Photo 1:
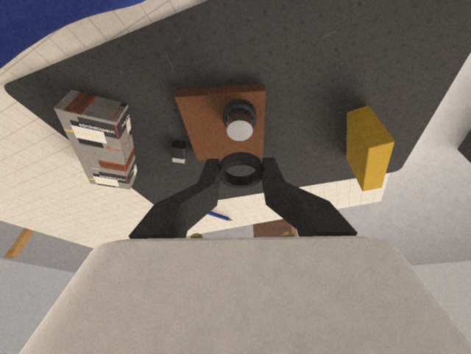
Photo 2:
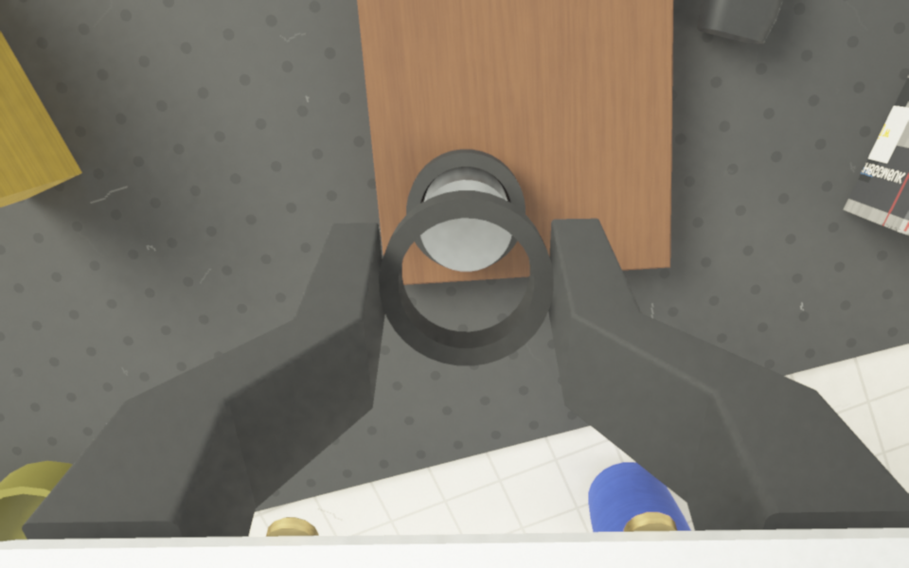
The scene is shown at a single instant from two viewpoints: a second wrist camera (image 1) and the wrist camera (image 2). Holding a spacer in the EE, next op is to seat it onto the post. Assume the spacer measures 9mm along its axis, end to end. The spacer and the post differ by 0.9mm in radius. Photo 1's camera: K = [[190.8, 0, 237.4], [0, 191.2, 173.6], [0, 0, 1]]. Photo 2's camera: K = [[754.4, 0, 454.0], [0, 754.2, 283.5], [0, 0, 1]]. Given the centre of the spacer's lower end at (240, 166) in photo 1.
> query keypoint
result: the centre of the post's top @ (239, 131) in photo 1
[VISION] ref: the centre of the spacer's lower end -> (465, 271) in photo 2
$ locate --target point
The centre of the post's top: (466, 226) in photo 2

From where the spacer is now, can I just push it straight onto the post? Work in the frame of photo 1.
Yes. It's lined up and straight, so push it straight on.
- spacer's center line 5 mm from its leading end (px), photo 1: (240, 171)
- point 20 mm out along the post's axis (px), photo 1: (240, 147)
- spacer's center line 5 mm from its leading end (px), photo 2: (466, 279)
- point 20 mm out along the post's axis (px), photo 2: (466, 246)
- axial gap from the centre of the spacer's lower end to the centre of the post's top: 40 mm
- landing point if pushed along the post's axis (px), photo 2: (465, 226)
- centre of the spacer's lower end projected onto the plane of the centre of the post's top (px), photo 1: (240, 131)
